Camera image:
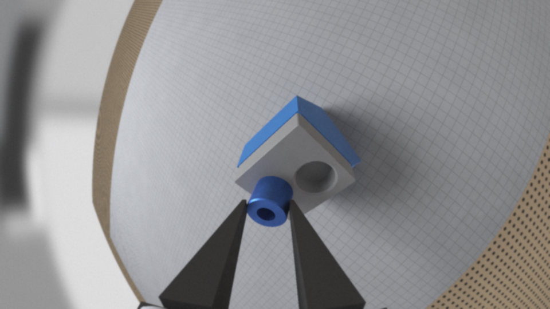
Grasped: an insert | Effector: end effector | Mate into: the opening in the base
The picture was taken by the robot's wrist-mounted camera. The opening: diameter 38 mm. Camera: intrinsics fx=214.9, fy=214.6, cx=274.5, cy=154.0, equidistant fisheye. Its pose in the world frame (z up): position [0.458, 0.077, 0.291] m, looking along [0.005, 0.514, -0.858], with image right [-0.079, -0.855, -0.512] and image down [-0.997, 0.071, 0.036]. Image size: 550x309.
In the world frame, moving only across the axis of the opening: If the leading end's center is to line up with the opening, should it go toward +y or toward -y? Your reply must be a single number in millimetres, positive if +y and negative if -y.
-37
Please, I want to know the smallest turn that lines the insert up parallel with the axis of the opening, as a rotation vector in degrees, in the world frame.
[8, -3, 5]
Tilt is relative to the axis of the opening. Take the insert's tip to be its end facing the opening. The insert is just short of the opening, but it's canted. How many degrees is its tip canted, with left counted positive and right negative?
-10°
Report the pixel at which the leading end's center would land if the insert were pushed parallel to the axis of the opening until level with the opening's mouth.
[274, 187]
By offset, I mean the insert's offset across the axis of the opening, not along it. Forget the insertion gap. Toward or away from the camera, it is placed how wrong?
Too far away from the camera
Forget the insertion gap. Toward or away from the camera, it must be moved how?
Toward the camera
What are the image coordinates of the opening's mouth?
[315, 179]
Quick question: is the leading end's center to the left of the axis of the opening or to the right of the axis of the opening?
left
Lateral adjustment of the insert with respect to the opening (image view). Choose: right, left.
Right
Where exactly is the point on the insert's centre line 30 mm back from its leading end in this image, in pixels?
[265, 214]
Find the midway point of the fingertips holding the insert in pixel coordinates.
[268, 205]
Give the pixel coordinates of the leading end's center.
[274, 190]
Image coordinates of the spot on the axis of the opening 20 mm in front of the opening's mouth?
[317, 194]
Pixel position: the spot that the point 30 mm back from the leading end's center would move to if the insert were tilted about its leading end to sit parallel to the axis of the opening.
[272, 214]
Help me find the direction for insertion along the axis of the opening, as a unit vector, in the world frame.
[0.54, 0.34, -0.77]
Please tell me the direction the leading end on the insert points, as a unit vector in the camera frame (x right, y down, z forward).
[0.23, -0.54, 0.81]
